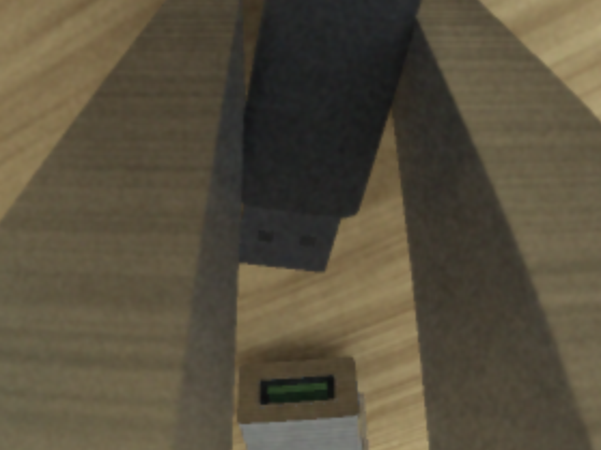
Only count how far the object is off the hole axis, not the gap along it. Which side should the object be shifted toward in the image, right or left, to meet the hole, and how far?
Left, 1 mm
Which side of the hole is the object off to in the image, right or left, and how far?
Right, 1 mm
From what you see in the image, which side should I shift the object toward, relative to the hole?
The left
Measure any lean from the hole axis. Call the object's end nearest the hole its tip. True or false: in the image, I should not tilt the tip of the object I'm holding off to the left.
True
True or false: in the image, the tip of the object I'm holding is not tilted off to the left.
False
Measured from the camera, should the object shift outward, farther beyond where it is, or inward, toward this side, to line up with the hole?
Outward
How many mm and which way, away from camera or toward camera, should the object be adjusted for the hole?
2 mm away from the camera.
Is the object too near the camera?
Yes
